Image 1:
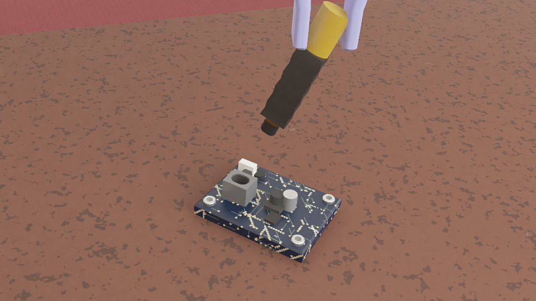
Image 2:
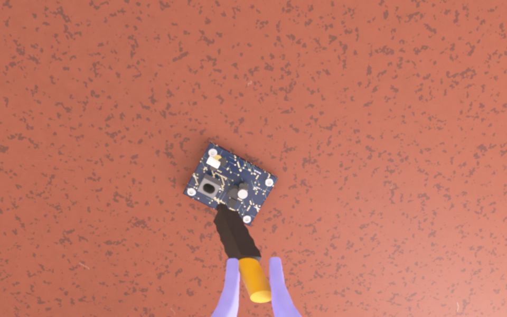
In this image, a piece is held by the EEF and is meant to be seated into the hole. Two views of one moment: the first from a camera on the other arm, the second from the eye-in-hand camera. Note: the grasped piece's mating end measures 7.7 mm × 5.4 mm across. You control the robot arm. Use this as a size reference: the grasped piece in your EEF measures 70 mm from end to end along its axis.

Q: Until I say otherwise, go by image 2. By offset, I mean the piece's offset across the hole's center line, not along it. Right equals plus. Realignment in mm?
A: -11.2 mm
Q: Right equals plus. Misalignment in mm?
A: 11.2 mm
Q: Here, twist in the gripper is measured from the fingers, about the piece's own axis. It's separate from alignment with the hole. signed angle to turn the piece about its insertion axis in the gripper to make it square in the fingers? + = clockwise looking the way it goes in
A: -28°
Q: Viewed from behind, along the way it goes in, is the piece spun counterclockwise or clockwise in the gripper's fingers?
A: clockwise
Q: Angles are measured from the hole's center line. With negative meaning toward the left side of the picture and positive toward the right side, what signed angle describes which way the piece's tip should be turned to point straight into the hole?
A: +20°
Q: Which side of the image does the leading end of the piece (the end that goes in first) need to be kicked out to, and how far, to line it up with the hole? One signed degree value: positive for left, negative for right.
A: -20°
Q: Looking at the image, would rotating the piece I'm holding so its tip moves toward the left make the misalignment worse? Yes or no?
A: Yes
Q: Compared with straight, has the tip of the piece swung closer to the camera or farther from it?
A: closer
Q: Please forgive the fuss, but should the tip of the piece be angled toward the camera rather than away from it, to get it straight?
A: No
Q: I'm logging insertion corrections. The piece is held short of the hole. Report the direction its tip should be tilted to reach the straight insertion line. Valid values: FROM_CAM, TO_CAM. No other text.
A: FROM_CAM
